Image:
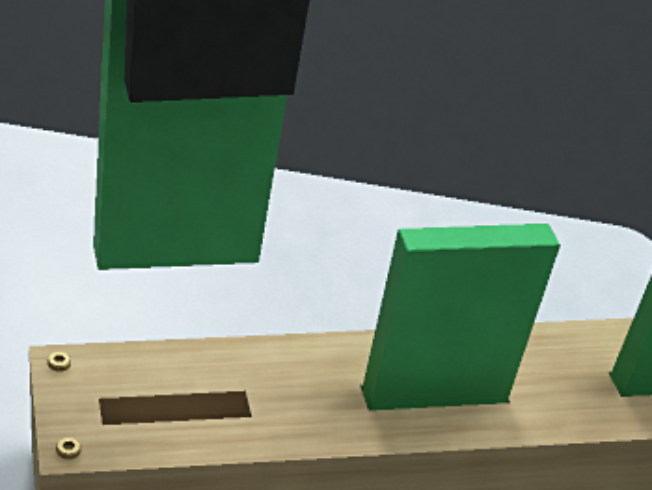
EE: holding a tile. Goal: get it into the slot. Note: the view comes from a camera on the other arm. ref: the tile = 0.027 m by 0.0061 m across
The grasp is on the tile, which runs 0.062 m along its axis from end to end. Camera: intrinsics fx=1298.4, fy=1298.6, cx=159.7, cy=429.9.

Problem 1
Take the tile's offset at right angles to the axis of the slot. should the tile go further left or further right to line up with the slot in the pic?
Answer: further right
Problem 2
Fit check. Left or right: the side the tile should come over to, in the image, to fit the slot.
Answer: Right
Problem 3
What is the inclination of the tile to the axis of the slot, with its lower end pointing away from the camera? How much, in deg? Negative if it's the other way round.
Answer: 1
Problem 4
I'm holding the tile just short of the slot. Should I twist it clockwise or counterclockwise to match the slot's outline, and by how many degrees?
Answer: Clockwise, 2 degrees.
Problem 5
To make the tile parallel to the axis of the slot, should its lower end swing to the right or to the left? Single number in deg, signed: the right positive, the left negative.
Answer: 1
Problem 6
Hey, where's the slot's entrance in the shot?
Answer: (175,407)
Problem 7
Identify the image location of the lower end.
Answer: (176,255)
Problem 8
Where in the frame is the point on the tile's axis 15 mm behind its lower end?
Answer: (184,180)
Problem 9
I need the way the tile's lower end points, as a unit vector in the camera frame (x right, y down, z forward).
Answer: [-0.08, 0.69, 0.72]
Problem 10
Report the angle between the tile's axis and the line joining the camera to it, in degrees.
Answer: 51
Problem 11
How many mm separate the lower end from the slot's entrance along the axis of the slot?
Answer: 35.8 mm
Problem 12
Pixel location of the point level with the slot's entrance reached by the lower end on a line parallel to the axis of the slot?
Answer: (164,408)
